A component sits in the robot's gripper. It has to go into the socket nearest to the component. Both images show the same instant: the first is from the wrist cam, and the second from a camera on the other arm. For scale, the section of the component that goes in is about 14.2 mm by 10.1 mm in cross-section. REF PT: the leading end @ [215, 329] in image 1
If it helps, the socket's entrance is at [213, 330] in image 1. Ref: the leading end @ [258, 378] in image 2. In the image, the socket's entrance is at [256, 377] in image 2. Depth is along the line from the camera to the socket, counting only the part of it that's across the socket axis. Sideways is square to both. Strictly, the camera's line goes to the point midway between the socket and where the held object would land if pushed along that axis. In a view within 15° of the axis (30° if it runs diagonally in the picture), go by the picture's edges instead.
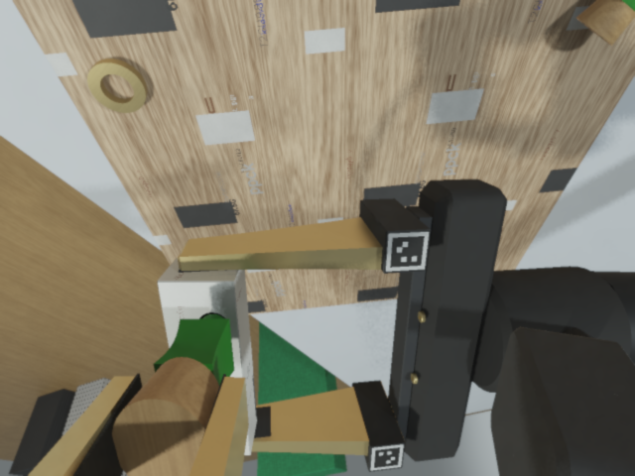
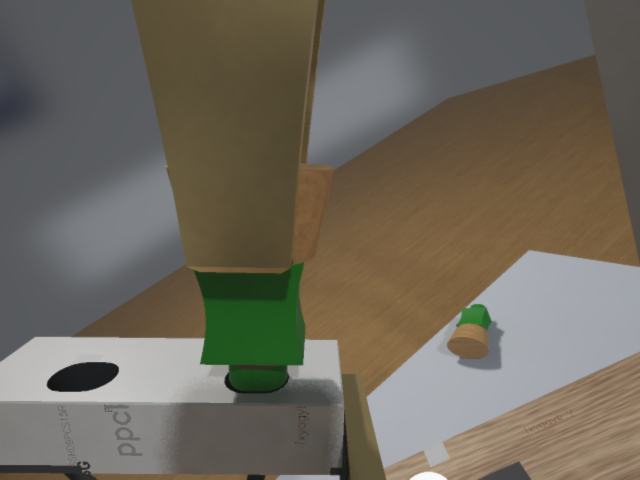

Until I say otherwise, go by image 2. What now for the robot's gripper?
Move the component 1 mm away from the viewer. Then push it straight in.
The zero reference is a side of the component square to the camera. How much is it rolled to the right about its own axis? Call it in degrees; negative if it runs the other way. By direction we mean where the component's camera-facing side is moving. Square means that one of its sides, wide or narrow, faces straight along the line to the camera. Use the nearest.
-9.8
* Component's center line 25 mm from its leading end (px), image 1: [195, 376]
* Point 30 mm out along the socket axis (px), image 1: [189, 388]
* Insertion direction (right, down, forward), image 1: [0.00, -0.37, 0.93]
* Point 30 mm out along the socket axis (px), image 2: [252, 263]
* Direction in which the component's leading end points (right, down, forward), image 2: [-0.02, 0.96, 0.27]
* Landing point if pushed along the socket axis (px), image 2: [258, 379]
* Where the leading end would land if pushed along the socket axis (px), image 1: [215, 328]
